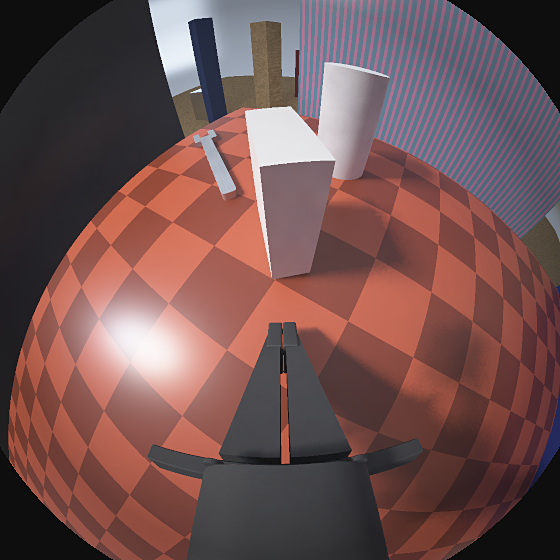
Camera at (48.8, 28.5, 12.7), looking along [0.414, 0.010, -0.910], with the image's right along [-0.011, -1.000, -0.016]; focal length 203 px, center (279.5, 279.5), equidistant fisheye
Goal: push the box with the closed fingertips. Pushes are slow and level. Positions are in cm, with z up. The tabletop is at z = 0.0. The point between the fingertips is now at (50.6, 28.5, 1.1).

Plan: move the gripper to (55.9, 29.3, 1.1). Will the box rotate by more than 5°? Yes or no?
Yes
